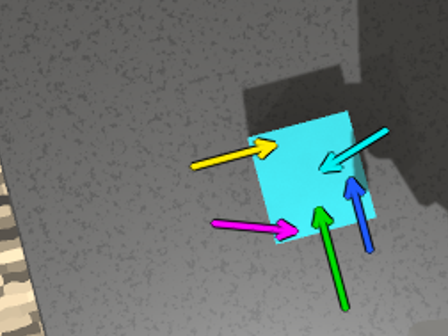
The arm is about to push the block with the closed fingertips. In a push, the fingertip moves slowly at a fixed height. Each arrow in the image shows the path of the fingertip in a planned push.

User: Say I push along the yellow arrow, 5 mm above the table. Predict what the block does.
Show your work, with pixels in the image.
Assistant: The push goes from [193, 166] to [273, 145].
In the image, it goes mostly right.
The center of mass is at [310, 176].
The push's line passes above the center of mass.
Pushing right, above the center of mass, turns it clockwise.
Answer: It slides, and turns clockwise by about 40° (seen from above).
